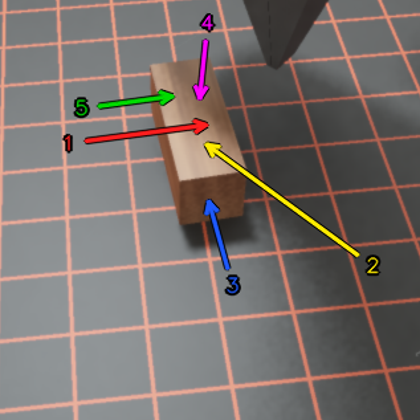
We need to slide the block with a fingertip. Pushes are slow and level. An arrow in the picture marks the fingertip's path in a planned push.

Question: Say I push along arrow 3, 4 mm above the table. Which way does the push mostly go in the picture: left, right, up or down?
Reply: up

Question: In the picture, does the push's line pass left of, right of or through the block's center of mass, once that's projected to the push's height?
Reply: Through it

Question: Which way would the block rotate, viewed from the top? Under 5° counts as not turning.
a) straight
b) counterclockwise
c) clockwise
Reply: a
